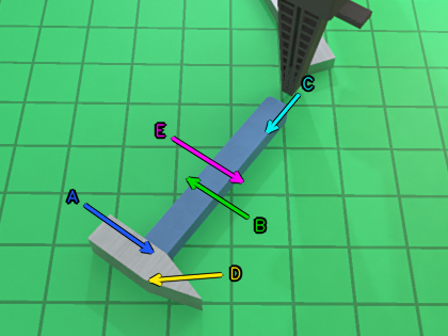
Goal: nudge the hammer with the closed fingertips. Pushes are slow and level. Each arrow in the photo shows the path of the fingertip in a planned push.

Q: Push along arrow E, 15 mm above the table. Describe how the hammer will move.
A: It slides, and turns clockwise by about 20° (seen from above).
